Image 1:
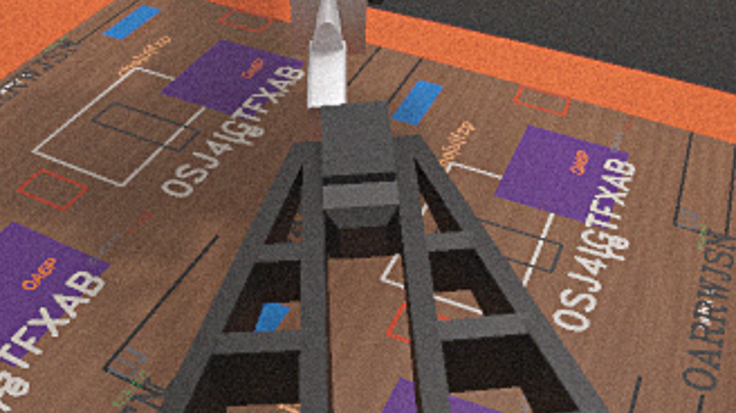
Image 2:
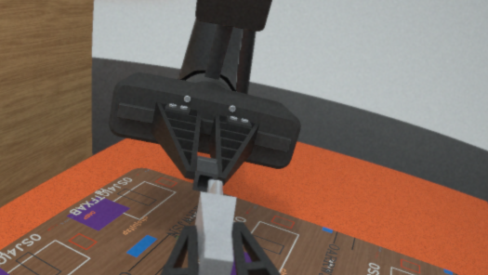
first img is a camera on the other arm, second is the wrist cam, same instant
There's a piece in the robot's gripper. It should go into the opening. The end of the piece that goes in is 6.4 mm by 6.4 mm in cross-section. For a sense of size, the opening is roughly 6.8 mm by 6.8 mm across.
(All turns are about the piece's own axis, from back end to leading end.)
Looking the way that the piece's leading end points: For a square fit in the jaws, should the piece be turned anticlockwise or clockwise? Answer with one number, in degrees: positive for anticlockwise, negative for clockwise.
14
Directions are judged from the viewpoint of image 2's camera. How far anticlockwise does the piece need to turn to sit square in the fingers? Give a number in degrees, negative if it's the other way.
14
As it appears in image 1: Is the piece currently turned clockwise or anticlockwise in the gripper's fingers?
Anticlockwise
